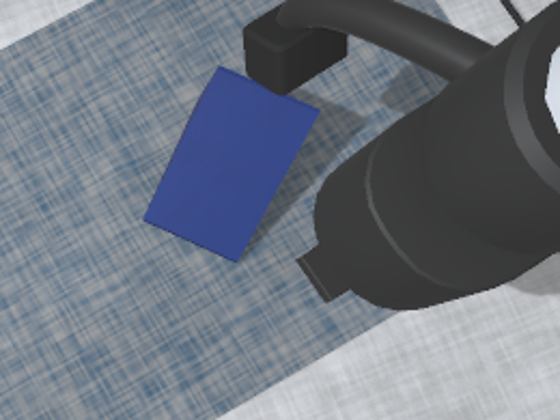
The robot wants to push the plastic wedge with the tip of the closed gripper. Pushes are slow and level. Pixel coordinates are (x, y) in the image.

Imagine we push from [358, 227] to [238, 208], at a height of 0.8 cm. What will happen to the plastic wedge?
It slides, and turns clockwise by about 30° (seen from above).
